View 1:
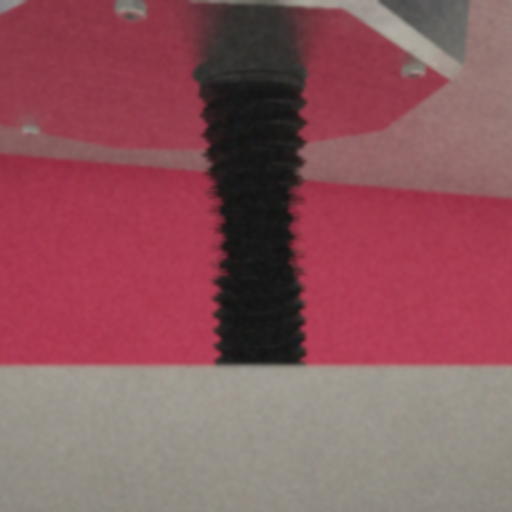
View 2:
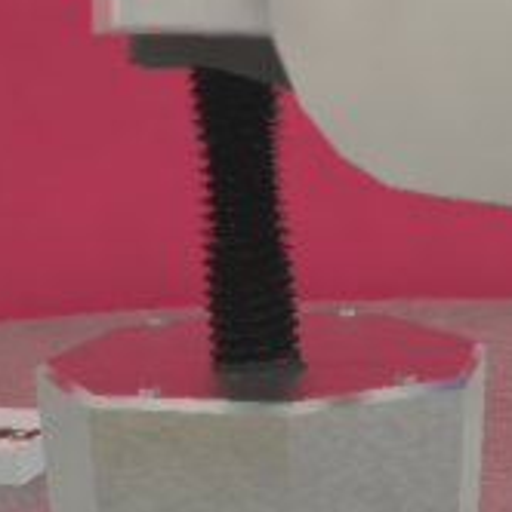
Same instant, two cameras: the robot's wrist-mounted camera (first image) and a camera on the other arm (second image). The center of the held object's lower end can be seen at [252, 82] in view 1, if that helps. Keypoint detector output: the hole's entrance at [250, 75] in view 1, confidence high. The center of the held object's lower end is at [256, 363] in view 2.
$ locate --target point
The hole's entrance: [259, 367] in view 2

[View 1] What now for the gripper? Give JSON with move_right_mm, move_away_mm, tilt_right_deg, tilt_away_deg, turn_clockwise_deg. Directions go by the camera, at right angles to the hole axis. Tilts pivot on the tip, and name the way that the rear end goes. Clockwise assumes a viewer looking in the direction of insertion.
{"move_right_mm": -0.4, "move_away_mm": -0.9, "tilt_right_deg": -1, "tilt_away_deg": -4, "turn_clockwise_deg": 0}
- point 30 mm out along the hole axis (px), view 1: [252, 255]
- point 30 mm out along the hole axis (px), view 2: [257, 225]
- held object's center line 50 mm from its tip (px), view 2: [237, 126]
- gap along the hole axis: 1 mm
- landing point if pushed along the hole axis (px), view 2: [256, 366]
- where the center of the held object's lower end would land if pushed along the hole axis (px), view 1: [252, 77]
